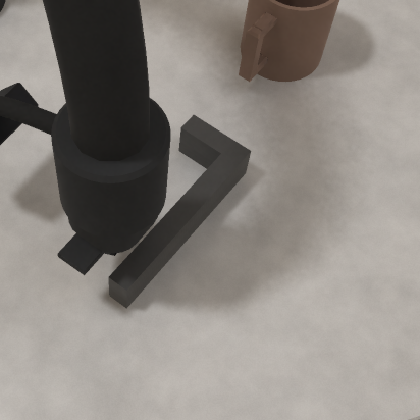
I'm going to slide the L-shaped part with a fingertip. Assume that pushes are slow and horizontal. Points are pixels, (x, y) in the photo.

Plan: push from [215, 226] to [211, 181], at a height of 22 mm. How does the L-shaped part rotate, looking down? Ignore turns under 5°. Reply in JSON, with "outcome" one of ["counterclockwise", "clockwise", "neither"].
{"outcome": "counterclockwise"}
